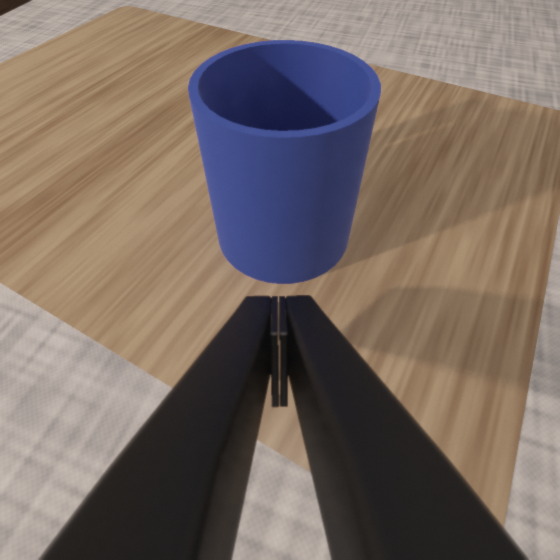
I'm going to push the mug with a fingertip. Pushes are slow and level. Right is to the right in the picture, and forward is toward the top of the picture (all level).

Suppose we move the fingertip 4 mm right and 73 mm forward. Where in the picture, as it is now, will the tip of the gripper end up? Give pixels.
(286, 190)

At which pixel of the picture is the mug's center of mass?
(286, 171)

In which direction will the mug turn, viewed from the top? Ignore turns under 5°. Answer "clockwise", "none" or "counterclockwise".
none
